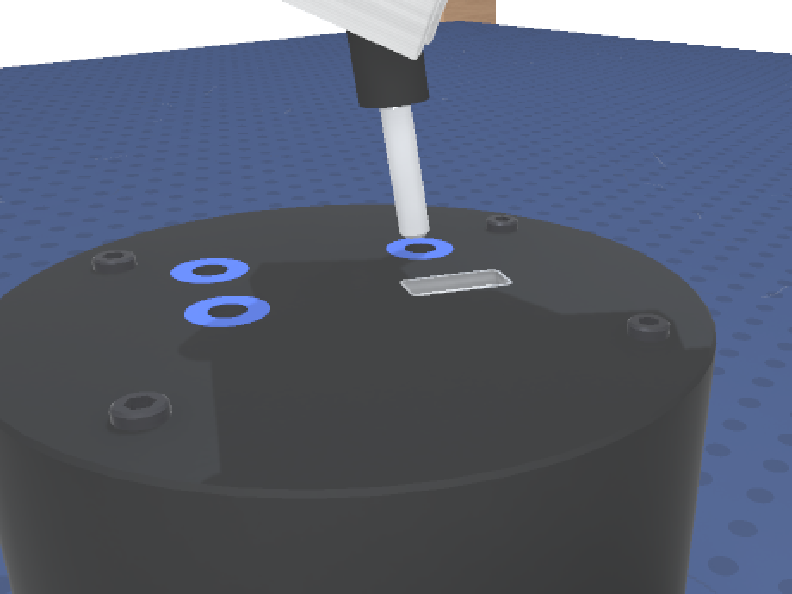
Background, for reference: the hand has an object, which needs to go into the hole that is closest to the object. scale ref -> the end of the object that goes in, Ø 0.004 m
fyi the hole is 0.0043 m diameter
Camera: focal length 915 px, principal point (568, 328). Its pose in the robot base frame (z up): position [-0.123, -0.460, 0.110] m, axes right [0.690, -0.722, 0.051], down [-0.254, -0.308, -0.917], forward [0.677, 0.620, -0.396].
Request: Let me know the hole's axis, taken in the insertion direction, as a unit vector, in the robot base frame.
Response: [0.00, 0.00, -1.00]
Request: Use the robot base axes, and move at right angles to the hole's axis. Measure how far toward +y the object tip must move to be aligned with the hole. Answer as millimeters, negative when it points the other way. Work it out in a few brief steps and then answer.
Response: Move to the right ≈ 0.6 mm, along [0.79, -0.61, 0.00]
Move away from the viewer ≈ 0.8 mm, along [0.61, 0.79, 0.00]
y: 0.6 × -0.61 + 0.8 × 0.79 = 0.3 mm
Final answer: 0.3
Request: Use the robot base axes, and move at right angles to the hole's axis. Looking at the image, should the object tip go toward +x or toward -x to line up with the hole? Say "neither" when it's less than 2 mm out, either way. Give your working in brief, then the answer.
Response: Move to the right ≈ 0.6 mm, along [0.79, -0.61, 0.00]
Move away from the viewer ≈ 0.8 mm, along [0.61, 0.79, 0.00]
x: 0.6 × 0.79 + 0.8 × 0.61 = 1.0 mm
Final answer: neither
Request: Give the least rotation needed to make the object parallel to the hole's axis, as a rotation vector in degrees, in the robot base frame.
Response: [5, 6, 0]
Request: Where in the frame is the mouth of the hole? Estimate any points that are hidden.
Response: (420, 248)
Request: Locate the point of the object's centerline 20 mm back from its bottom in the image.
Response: (391, 85)
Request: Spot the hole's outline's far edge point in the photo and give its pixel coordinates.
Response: (419, 243)
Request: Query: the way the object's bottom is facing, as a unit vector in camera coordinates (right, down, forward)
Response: [0.08, 0.91, 0.40]
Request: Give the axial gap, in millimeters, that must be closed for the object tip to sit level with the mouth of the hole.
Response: 2.1 mm
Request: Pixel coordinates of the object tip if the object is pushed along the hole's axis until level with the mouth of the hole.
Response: (415, 250)
